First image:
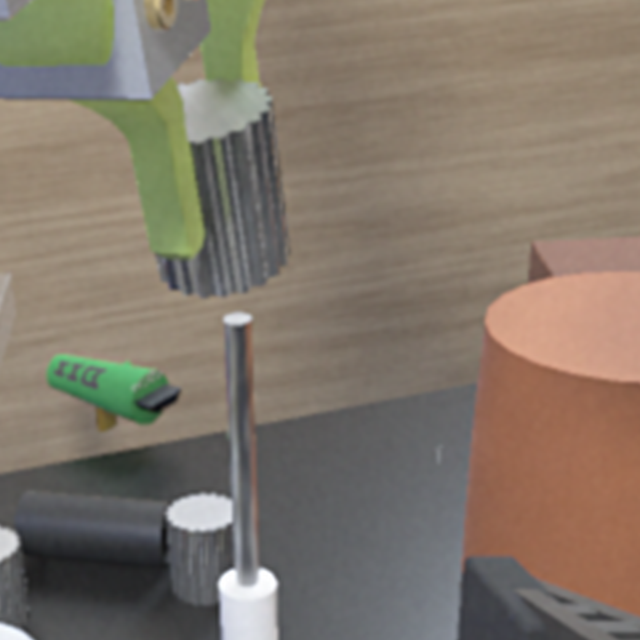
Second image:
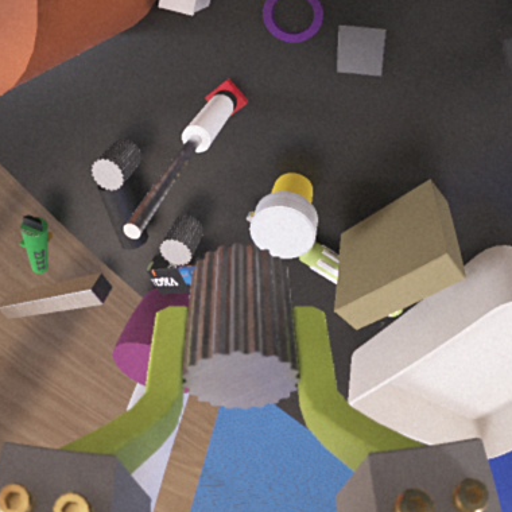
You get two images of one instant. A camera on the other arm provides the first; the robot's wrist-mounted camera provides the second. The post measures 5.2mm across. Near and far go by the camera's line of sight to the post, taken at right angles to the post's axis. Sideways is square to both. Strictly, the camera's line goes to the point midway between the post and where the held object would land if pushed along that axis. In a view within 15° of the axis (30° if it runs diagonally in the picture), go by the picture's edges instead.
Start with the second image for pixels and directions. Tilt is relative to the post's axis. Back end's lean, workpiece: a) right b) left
a
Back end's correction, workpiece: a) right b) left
b
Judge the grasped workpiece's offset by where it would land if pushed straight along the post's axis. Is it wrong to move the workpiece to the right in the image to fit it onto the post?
Yes
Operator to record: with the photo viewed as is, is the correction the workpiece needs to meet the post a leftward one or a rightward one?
Leftward
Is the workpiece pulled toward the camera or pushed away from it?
pulled
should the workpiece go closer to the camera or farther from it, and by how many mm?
farther from the camera, 29.1 mm
